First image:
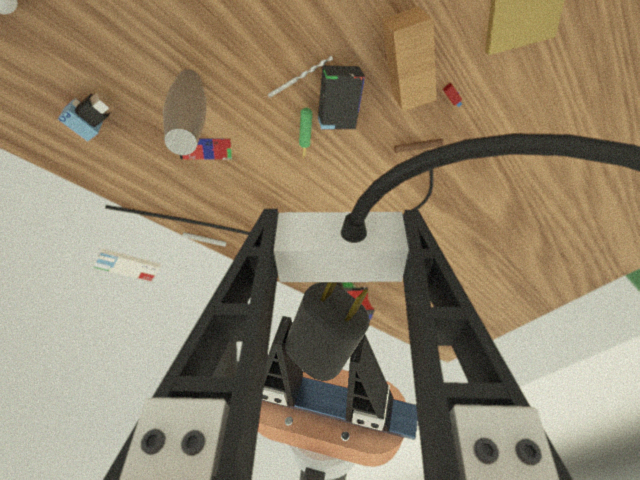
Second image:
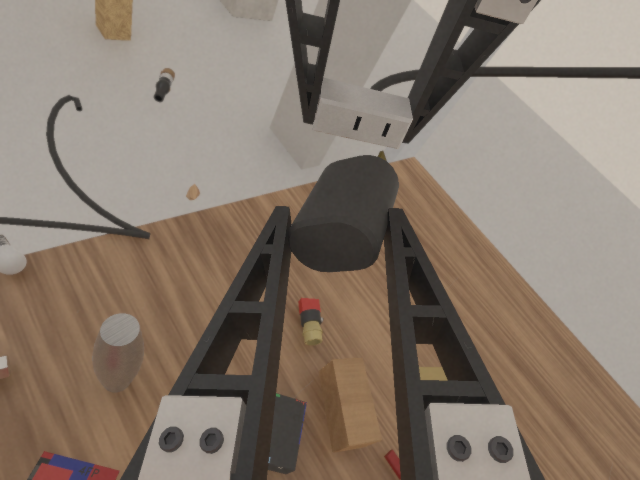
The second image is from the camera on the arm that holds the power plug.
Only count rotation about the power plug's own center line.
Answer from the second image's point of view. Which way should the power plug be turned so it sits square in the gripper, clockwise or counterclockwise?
Clockwise

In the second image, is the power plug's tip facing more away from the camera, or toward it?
Away

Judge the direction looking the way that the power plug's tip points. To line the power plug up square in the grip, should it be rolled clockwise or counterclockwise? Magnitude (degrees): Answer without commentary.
Clockwise, 23°
